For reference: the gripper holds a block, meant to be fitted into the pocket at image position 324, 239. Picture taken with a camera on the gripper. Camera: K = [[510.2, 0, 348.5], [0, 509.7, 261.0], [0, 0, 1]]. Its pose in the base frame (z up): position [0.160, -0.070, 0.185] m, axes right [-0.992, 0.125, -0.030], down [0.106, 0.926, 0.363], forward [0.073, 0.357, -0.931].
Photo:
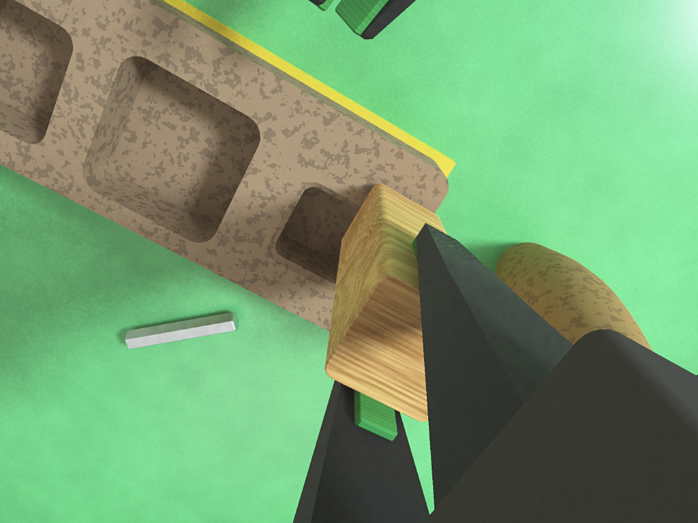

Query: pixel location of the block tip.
(390, 231)
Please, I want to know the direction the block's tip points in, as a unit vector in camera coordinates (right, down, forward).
[0.03, -0.36, 0.93]
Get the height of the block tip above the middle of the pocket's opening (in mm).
1 mm
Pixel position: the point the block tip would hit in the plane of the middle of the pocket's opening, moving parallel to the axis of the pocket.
(389, 230)
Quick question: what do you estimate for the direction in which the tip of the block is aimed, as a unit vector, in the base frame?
[0.00, 0.00, -1.00]
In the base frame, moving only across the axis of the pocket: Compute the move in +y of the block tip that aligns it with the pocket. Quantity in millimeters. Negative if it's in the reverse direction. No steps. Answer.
1
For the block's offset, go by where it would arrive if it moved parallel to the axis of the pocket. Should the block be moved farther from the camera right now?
Yes
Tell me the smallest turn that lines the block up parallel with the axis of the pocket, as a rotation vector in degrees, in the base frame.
[0, 0, 0]
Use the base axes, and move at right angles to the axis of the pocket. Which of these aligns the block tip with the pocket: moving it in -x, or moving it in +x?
+x
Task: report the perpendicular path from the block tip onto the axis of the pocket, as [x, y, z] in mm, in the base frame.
[20.9, 0.6, 0.0]
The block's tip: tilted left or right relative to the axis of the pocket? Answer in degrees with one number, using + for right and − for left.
0
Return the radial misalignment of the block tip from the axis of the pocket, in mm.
21 mm
